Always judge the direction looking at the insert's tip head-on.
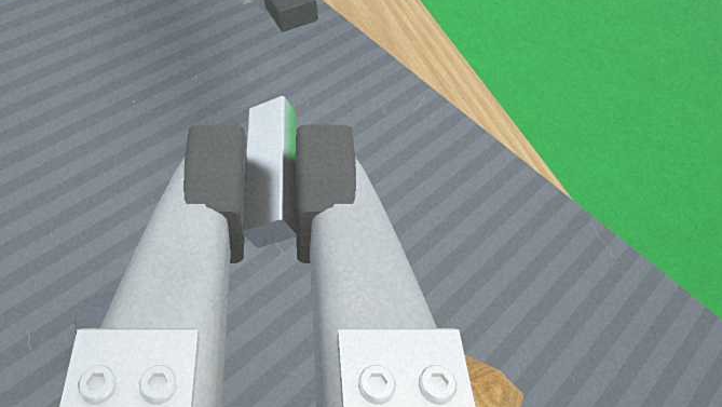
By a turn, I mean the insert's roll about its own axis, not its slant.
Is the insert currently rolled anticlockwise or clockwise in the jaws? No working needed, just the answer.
Clockwise
